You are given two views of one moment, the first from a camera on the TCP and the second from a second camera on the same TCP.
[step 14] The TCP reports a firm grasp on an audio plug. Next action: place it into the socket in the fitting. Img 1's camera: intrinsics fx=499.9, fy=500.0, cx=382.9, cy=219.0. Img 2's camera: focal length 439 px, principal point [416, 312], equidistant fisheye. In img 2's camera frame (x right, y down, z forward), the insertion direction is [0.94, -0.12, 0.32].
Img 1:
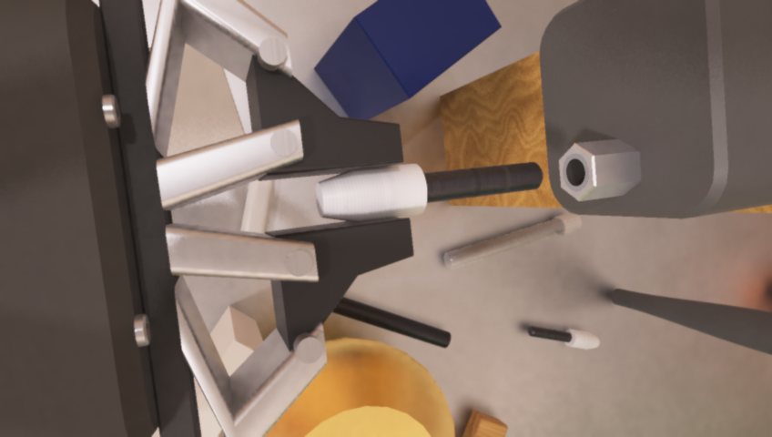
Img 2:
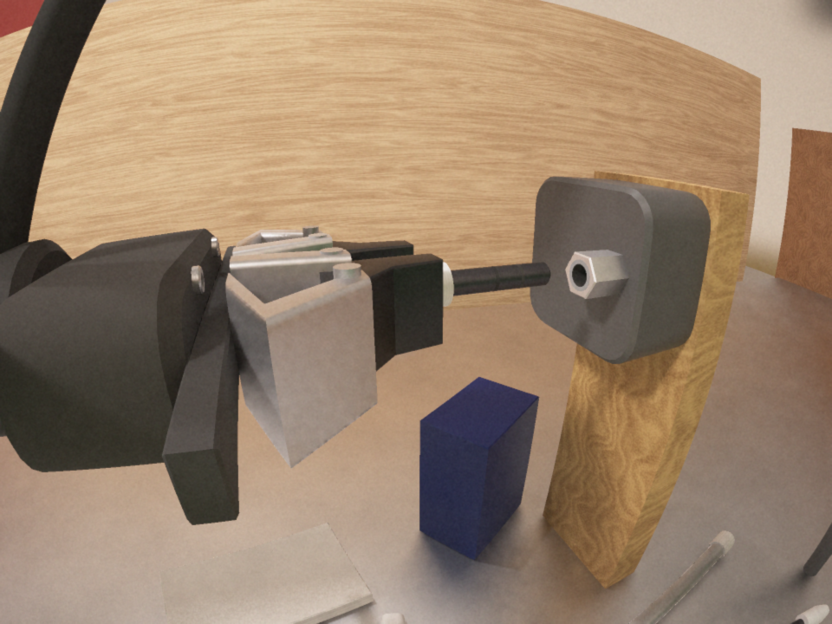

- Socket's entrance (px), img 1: [575, 172]
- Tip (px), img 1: [536, 175]
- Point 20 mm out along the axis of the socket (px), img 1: [503, 180]
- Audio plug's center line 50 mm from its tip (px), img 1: [323, 199]
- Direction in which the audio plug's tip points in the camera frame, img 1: [0.94, -0.12, 0.32]
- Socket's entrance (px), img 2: [579, 275]
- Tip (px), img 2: [545, 273]
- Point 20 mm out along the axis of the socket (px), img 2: [521, 281]
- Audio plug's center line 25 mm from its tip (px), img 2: [463, 282]
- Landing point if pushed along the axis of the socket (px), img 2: [579, 270]
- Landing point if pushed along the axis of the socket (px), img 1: [579, 170]

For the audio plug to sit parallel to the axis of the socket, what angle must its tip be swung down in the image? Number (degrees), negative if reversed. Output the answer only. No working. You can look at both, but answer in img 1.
0
